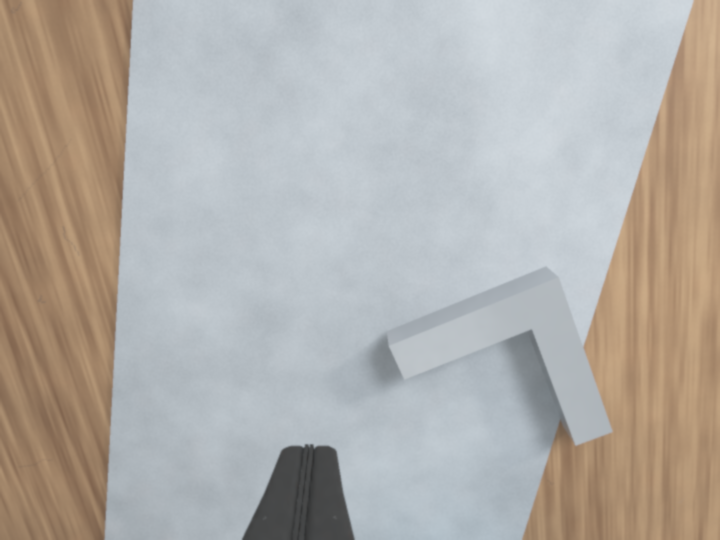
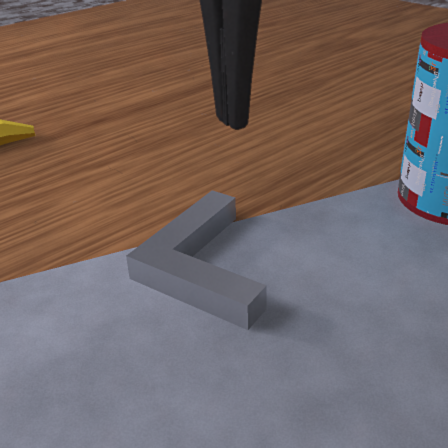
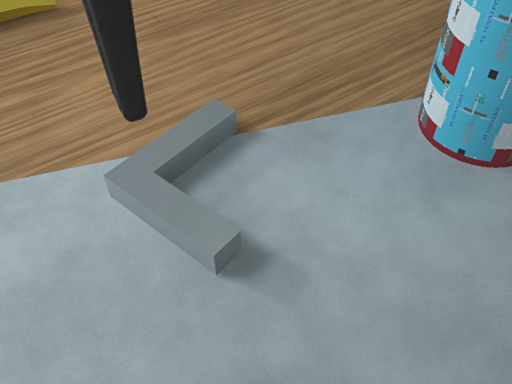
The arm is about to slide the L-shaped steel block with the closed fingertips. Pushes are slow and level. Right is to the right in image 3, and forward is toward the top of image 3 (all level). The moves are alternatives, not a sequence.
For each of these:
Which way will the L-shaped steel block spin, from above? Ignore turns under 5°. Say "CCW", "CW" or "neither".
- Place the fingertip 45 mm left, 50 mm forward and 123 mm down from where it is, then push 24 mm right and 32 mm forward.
neither
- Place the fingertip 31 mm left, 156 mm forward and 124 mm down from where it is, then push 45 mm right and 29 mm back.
CW
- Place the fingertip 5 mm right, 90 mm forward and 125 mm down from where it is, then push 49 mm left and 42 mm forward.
CCW
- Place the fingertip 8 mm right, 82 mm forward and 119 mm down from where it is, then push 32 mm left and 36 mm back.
CW
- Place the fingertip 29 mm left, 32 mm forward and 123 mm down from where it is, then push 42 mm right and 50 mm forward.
CCW
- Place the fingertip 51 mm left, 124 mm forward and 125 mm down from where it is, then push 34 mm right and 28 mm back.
neither
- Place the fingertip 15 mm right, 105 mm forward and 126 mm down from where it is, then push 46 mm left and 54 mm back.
CW
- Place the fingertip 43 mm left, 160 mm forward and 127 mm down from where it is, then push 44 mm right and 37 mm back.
CW
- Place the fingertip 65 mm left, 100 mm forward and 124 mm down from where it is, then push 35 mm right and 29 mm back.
CCW
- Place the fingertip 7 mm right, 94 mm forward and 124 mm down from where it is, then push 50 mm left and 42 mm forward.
CCW
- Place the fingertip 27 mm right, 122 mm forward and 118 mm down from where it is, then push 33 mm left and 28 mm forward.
CCW
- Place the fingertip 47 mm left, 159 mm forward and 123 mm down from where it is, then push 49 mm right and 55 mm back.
CW
